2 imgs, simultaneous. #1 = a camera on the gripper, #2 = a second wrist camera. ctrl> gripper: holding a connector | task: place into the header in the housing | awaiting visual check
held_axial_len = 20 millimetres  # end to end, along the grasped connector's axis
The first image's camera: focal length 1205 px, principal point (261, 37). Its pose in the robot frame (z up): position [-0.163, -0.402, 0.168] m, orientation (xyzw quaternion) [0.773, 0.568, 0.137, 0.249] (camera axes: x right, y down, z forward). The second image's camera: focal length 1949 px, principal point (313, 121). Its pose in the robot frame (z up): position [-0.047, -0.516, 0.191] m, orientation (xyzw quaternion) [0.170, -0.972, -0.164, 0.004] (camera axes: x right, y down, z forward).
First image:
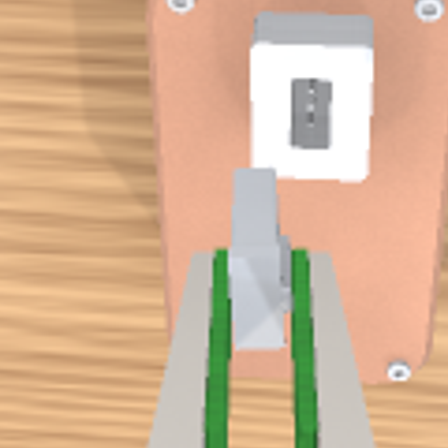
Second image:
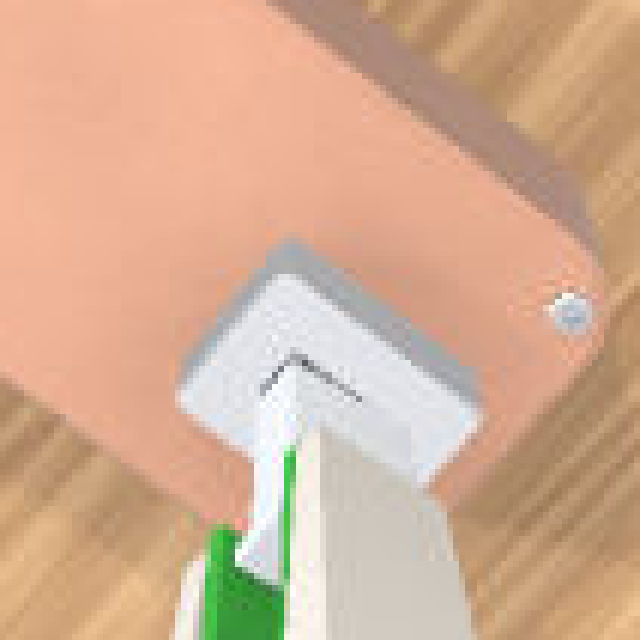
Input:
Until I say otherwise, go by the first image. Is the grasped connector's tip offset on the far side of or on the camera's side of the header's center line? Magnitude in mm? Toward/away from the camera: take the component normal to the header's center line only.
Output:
4 mm to the far side
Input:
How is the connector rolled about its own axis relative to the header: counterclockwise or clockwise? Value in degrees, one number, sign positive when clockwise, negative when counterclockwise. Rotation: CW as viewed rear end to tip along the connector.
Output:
-3
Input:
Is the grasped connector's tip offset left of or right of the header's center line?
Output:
left
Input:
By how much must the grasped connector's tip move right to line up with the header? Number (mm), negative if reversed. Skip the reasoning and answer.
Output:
6
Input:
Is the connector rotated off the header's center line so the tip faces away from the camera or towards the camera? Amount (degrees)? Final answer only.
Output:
7 deg away
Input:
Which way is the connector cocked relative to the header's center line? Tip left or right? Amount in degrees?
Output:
4 deg left
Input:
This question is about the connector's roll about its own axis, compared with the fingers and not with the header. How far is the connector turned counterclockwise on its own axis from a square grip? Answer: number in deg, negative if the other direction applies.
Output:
3
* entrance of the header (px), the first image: (310, 114)
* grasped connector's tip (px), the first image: (257, 205)
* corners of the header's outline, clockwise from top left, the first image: (290, 78), (332, 79), (329, 149), (290, 147)
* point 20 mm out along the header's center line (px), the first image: (304, 207)
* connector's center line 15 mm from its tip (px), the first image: (256, 274)
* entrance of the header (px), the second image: (328, 409)
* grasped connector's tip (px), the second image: (333, 417)
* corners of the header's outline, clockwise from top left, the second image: (294, 348), (400, 425), (361, 469), (256, 393)
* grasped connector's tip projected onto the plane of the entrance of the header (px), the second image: (340, 335)
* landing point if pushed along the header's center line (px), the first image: (265, 133)
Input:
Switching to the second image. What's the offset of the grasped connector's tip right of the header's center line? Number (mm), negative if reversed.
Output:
0
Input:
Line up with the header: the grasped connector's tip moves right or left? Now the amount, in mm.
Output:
0 mm
